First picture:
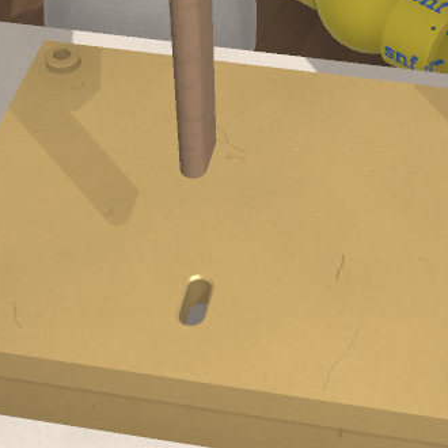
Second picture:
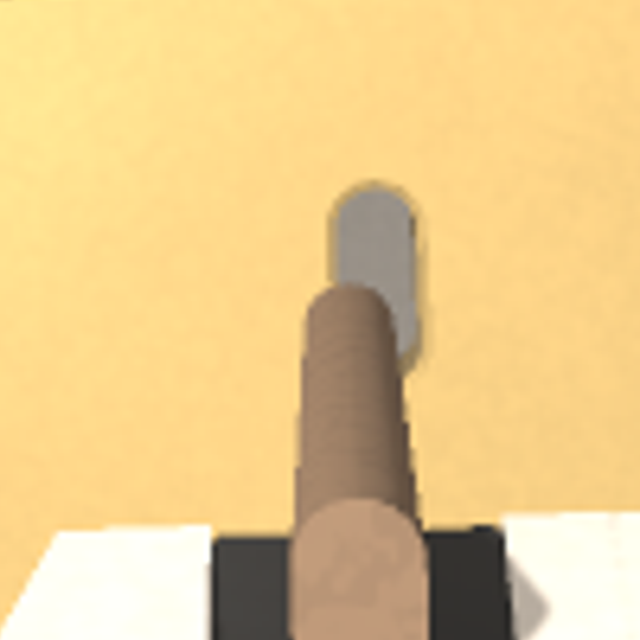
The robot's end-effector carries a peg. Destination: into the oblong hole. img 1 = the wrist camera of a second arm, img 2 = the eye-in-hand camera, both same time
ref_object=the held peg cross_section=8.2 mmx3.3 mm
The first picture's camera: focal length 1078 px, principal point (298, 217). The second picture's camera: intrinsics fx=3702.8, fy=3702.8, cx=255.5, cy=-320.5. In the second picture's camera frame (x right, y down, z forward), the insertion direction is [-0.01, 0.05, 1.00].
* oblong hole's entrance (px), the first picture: (195, 299)
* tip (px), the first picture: (198, 155)
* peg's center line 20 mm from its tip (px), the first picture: (192, 26)
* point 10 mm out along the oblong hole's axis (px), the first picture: (190, 255)
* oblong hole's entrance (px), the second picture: (378, 287)
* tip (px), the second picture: (352, 398)
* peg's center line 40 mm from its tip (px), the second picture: (361, 631)
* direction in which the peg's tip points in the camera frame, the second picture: [0.02, 0.05, 1.00]
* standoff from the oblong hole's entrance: 29.0 mm
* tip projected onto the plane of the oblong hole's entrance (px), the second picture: (331, 301)
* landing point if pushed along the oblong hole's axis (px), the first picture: (210, 299)
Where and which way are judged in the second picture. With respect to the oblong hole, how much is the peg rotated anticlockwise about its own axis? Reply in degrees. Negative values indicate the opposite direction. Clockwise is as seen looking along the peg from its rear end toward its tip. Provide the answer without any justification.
-1
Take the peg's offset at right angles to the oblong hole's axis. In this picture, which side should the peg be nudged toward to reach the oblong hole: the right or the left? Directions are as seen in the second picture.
It should be nudged toward the right.
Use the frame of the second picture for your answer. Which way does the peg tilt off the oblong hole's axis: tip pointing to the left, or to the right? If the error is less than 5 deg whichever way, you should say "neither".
neither
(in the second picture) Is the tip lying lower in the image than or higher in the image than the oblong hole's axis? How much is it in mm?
lower, 0.6 mm
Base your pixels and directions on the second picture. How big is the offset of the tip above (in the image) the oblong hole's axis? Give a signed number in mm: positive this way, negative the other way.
-0.6
